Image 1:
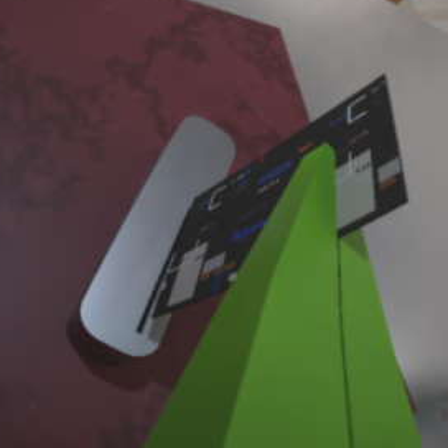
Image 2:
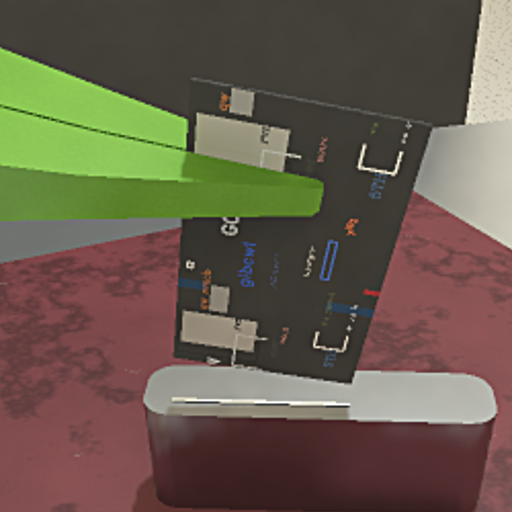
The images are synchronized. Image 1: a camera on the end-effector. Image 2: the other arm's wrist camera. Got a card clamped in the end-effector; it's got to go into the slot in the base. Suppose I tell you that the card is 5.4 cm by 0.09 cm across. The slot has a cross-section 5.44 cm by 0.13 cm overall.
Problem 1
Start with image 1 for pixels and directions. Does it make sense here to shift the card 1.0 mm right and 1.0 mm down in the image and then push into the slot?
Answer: No. Swing the card's tail end 15 degrees left and 7 degrees down in the image, pivoting on its tip. Then make that move, and slide it straight in.
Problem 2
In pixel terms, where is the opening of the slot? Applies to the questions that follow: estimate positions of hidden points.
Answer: (166, 266)
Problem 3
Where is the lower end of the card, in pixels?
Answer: (175, 252)
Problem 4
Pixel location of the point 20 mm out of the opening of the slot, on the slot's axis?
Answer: (186, 247)
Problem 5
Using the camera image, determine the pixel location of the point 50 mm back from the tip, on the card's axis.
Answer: (285, 191)
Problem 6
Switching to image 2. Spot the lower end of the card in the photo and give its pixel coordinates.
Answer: (263, 370)
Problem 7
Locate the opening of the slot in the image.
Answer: (260, 402)
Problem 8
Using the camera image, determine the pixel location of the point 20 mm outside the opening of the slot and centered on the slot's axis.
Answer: (259, 346)
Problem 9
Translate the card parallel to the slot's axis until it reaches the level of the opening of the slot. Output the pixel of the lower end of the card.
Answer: (263, 400)
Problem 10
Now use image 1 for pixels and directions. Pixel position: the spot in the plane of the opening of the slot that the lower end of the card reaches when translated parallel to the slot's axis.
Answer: (164, 262)
